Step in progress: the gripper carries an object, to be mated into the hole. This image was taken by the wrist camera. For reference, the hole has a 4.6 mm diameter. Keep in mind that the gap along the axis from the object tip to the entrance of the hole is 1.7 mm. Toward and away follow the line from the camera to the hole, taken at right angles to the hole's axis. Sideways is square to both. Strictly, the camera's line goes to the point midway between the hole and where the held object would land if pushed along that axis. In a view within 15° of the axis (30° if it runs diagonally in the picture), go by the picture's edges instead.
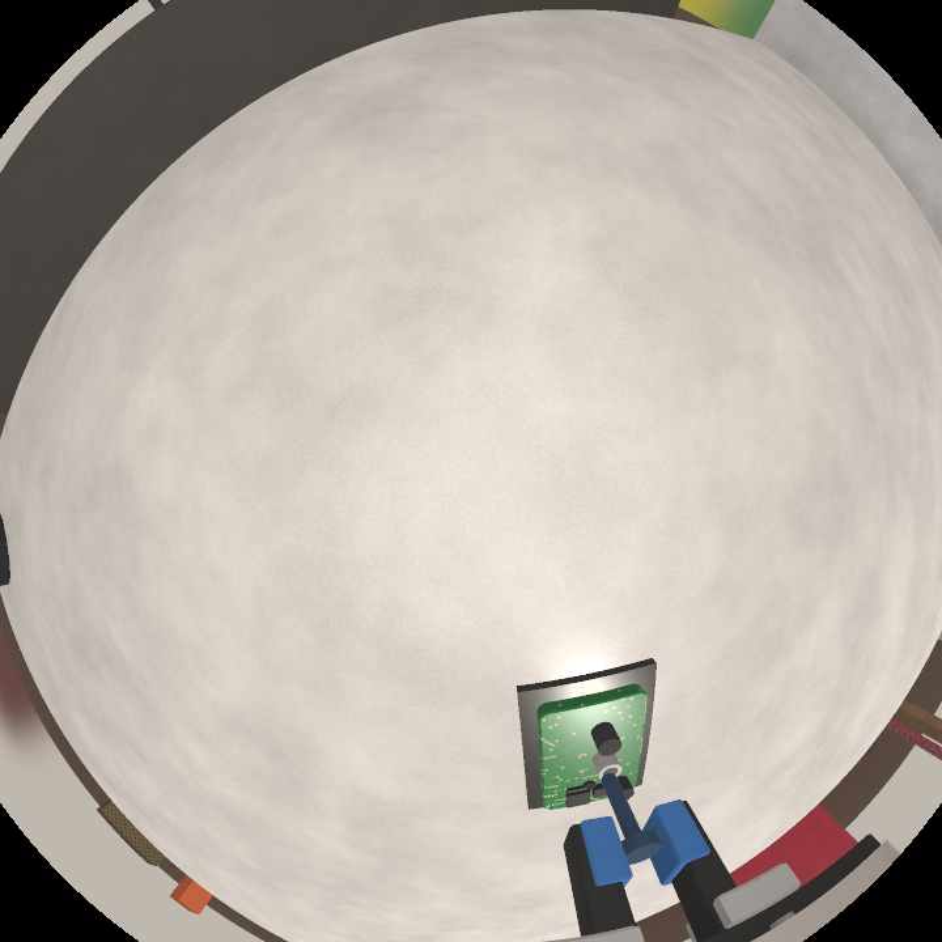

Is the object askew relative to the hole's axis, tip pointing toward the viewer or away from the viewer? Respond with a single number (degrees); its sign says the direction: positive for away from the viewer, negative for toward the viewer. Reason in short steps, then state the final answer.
Tip at (607, 776)
30 mm back along its center line: (641, 853)
If it were straight, that would be at (638, 852)
The difference has a component of 2.0 px away from the viewer
At about 1.46 px/mm, that's 2.0 / 1.46 = 1.4 mm
Its back end leans asin(1.4 / 30) = 3° that way, so its tip points toward the viewer
Answer: -3
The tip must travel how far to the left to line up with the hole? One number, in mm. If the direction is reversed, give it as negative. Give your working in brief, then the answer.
Tip at (607, 776), hole at (610, 772)
Gap along the axis ≈ 1.7 mm
Pushed straight in, it lands at (606, 772)
Its miss has a component of 3.9 px to the left
Scale that way ≈ 3.44 px/mm
Offset = 3.9 / 3.44 = 1.1 mm
Answer: -1.1
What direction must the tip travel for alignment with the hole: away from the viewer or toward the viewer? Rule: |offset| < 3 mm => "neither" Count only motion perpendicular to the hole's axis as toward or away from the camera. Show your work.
Tip at (607, 776), hole at (610, 772)
Gap along the axis ≈ 1.7 mm
Pushed straight in, it lands at (606, 772)
Its miss has a component of 1.8 px toward the viewer
Scale that way ≈ 1.87 px/mm
Offset = 1.8 / 1.87 = 1.0 mm
Answer: neither
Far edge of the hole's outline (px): (611, 776)
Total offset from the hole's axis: 1.5 mm
